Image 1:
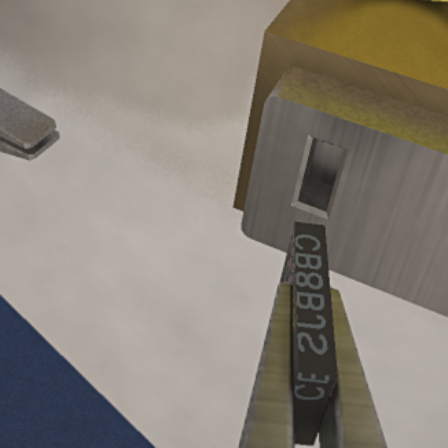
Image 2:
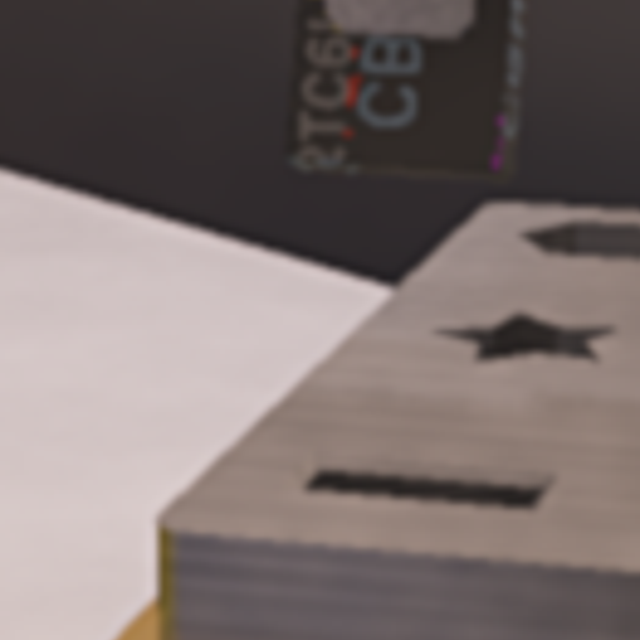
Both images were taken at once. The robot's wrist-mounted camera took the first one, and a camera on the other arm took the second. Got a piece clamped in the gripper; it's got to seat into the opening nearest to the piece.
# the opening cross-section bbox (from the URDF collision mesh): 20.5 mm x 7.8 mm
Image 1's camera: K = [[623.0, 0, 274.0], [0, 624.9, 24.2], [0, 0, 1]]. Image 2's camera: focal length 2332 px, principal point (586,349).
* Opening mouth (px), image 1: (318,178)
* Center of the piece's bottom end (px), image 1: (301,255)
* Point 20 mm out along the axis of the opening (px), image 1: (294,235)
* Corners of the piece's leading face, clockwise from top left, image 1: (294,219), (325,223), (307,288), (278,284)
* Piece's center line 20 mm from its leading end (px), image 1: (304,346)
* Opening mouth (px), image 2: (419,480)
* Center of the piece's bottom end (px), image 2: (399,171)
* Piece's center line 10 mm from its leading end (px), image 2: (409,57)
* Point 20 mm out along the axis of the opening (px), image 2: (421,260)
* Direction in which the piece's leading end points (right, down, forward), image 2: [-0.08, 1.00, -0.04]
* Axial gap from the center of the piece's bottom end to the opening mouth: 27.0 mm
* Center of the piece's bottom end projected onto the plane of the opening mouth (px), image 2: (398,466)
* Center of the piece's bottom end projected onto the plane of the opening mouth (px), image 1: (333,174)

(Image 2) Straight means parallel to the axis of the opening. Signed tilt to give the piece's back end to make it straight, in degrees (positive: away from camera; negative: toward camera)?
-18°

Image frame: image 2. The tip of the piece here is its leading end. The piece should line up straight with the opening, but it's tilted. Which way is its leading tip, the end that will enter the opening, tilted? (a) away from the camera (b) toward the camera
b

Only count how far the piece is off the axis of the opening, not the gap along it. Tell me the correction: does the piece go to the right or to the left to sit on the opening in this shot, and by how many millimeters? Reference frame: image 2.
To the right, 1.9 millimeters

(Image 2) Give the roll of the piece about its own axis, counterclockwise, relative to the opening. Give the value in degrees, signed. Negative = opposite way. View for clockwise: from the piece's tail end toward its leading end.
0

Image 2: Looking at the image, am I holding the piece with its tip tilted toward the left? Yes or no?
Yes

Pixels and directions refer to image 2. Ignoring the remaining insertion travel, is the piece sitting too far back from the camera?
Yes.

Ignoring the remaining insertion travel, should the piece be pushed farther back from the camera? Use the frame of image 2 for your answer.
No.
